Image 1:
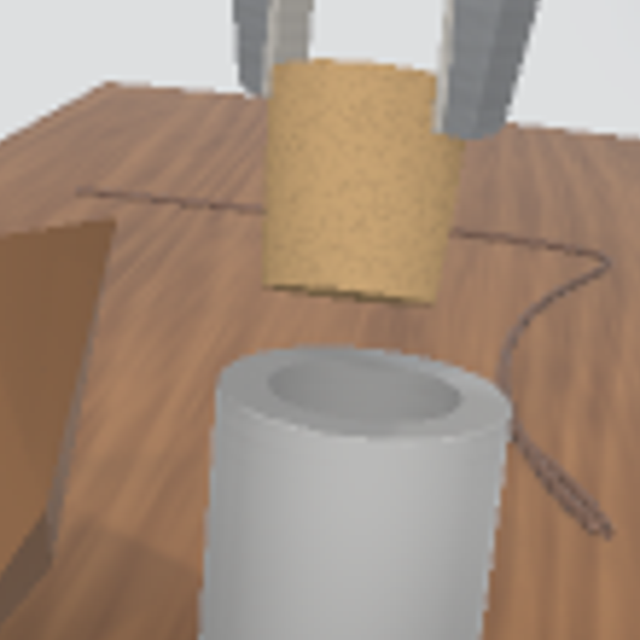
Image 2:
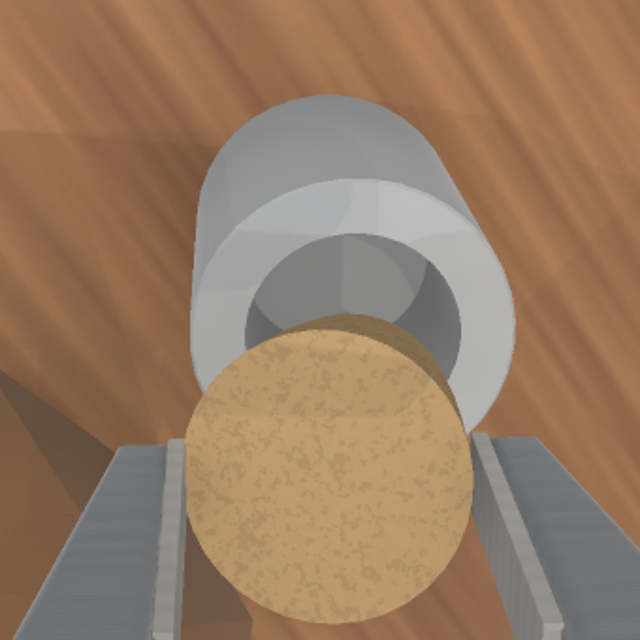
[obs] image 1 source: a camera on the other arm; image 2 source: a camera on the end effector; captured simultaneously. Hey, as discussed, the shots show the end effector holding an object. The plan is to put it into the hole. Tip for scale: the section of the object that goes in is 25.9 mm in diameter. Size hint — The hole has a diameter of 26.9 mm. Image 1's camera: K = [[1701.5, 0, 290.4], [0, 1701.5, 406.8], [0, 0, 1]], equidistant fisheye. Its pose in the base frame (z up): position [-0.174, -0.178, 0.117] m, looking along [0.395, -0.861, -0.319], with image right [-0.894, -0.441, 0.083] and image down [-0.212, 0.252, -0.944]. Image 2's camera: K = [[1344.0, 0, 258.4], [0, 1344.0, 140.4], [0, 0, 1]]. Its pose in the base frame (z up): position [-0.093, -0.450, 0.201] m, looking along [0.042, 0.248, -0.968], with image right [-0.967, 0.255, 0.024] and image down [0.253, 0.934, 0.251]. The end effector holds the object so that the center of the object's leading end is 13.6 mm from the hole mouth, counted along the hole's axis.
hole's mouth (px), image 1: (365, 389)
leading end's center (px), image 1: (348, 295)
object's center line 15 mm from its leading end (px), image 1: (360, 184)
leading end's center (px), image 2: (351, 414)
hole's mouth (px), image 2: (353, 336)
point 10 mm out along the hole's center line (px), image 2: (361, 369)
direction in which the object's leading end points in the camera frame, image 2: [0.15, 0.00, 0.99]
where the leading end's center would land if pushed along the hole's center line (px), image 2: (341, 366)
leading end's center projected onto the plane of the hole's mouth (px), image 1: (338, 392)
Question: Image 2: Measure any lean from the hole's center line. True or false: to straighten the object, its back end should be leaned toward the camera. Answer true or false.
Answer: false
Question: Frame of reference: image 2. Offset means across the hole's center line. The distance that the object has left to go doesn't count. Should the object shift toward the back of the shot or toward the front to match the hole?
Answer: Toward the front
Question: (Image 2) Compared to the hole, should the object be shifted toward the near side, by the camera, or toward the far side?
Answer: Toward the near side, 3.6 mm.
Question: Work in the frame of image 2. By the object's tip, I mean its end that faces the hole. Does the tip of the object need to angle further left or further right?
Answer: Further left
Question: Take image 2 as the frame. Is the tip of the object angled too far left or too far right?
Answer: Too far right
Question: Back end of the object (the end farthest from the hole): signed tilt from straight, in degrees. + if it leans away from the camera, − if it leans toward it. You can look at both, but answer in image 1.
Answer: 17.8°
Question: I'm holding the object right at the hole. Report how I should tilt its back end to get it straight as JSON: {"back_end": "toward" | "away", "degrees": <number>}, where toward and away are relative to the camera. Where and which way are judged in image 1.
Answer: {"back_end": "toward", "degrees": 17.8}
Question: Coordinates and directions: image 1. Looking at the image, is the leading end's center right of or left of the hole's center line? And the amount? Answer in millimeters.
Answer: 3.5 mm left
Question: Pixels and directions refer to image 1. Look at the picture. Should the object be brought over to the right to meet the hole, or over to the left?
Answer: right
